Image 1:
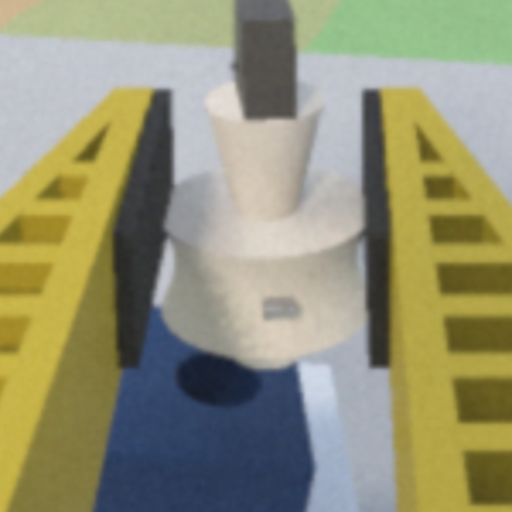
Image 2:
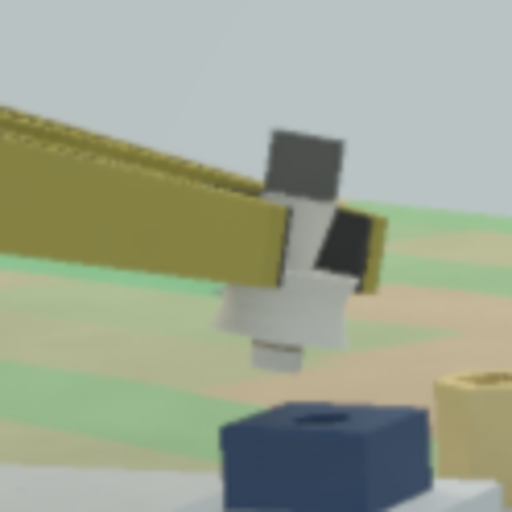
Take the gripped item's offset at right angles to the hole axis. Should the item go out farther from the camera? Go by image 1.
Yes
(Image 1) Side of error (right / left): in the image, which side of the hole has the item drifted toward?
Right
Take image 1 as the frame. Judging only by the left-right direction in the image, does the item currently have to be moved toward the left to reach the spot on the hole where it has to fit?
Yes
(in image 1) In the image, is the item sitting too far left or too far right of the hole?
Right
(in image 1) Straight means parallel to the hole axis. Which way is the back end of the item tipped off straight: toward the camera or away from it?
The back end is tipped away from the camera.
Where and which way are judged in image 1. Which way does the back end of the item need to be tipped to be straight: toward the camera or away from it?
The back end needs to be tipped toward the camera.
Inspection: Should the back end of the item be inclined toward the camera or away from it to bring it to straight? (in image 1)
The back end should be inclined 6° toward the camera.
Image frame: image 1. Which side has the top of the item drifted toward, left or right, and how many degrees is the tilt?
Left, 10°
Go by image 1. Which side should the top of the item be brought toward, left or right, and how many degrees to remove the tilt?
Right, 10°
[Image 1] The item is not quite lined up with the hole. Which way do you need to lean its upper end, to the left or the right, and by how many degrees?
To the right, 10°
